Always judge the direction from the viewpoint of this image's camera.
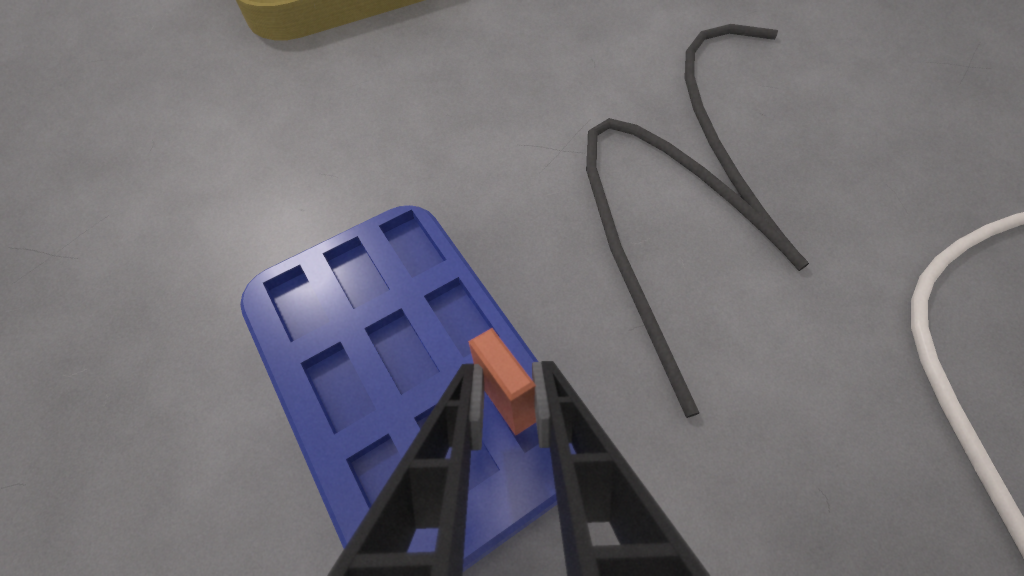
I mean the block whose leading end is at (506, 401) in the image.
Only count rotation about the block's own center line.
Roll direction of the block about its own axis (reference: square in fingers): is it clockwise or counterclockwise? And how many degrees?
counterclockwise, 30.9°
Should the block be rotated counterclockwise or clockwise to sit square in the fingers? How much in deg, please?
clockwise, 30.9°
